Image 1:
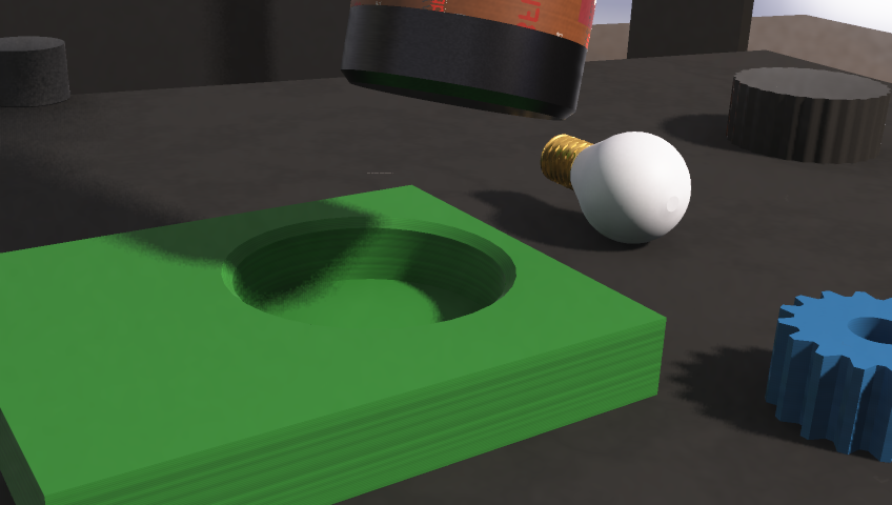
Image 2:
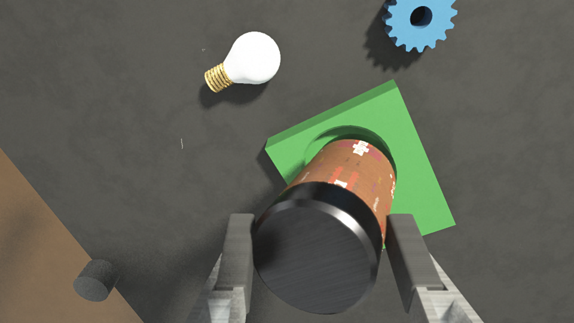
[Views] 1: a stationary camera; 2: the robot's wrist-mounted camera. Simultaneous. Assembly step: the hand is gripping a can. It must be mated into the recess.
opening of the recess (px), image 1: (370, 265)
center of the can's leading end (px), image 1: (456, 101)
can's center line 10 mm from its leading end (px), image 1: (465, 49)
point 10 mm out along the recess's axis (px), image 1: (370, 218)
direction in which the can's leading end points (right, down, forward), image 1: [-0.17, 0.98, 0.10]
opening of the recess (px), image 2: (346, 166)
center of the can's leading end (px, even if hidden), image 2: (354, 172)
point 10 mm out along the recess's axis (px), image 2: (347, 174)
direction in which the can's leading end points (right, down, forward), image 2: [0.34, -0.32, 0.89]
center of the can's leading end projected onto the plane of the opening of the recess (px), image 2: (351, 144)
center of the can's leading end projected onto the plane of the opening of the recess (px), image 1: (450, 268)

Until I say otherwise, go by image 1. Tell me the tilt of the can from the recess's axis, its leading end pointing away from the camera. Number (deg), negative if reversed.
-15

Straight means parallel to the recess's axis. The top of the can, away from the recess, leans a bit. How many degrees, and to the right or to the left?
8° to the right

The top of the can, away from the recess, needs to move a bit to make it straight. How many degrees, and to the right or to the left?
8° to the left
